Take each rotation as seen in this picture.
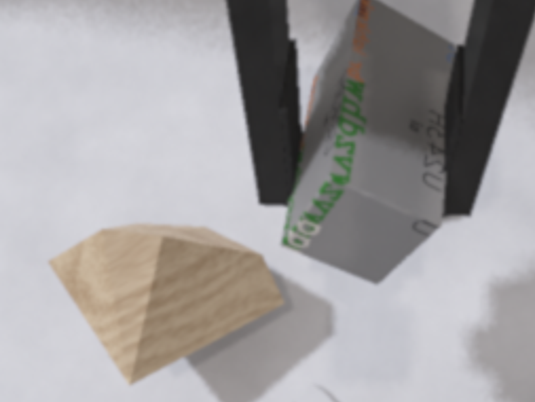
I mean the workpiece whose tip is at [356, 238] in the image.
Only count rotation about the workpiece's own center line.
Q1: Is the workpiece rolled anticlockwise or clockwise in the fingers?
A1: clockwise
